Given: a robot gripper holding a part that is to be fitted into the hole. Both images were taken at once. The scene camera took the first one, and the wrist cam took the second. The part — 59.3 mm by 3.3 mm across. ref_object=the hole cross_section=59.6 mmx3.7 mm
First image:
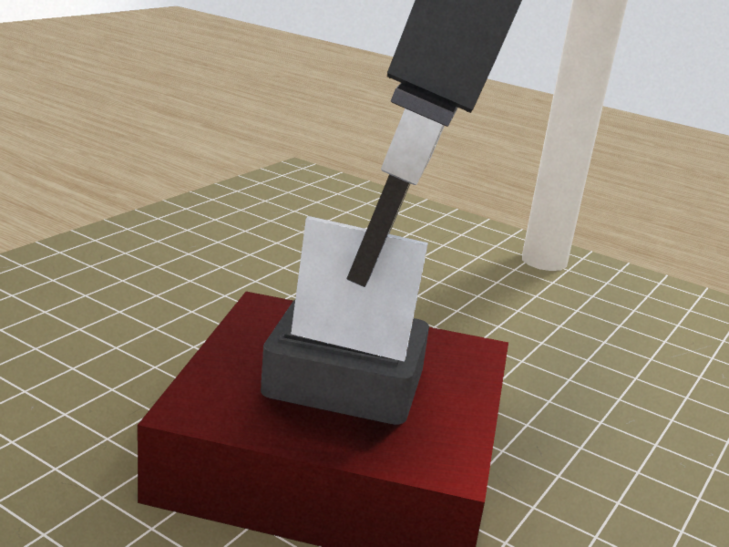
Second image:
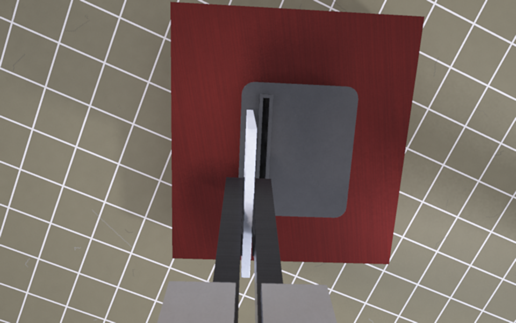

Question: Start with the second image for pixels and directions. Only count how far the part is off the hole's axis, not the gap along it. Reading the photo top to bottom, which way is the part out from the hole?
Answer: Toward the bottom
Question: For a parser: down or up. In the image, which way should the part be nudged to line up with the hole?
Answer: up
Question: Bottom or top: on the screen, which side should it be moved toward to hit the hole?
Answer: top
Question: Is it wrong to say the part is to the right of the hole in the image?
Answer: Yes
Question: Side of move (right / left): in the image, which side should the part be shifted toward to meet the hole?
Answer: Right
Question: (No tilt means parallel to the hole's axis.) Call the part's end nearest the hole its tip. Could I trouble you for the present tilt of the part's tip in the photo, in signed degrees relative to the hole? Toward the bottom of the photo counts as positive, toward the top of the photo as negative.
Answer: -2.6°
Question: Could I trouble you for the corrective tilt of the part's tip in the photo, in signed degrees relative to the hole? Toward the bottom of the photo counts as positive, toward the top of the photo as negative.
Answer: +2.6°
